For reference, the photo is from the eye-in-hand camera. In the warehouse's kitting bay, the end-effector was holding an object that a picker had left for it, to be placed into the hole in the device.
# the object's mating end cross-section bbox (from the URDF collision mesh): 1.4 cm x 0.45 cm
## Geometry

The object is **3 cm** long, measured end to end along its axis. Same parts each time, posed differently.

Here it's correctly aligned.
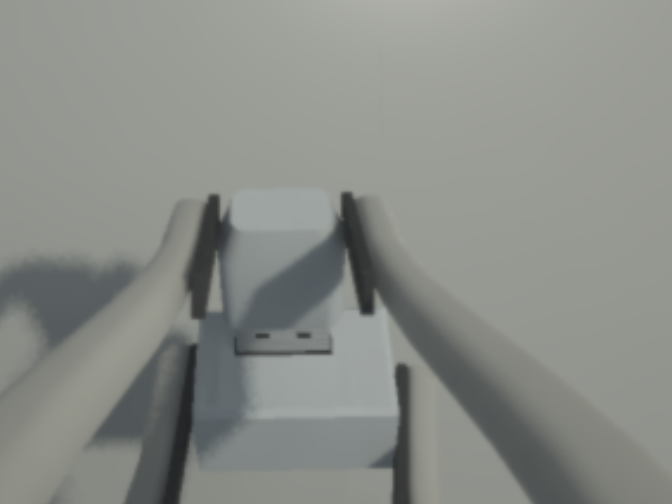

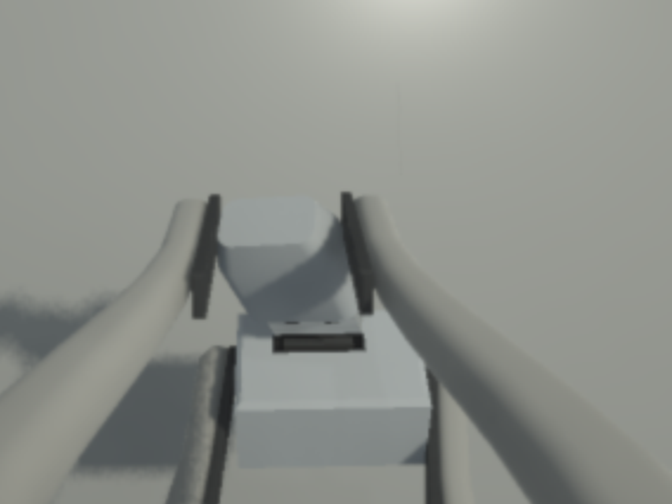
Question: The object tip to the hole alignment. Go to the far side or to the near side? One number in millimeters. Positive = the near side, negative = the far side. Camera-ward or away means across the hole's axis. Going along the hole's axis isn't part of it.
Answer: -1.7
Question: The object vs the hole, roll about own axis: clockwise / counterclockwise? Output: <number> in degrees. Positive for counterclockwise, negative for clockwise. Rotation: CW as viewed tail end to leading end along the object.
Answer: -9
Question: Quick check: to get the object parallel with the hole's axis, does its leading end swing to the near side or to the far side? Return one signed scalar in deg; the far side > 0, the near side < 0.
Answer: -14
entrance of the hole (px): [318, 338]
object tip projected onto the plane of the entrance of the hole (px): [318, 346]

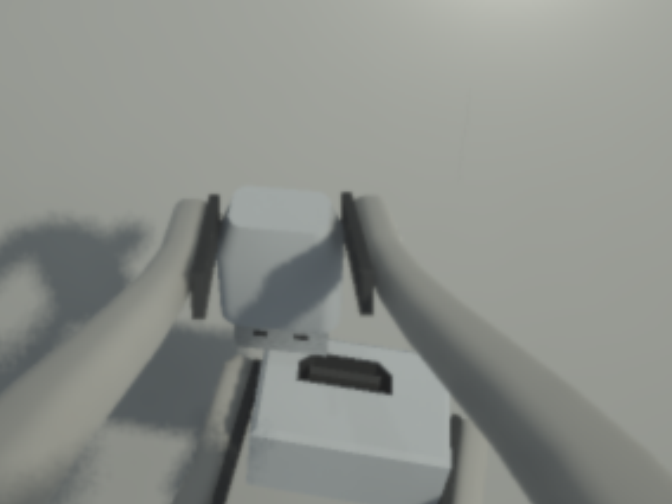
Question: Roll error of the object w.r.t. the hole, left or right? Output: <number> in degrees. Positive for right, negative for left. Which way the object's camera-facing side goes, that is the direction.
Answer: 1
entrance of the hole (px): [345, 372]
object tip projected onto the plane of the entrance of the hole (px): [280, 362]
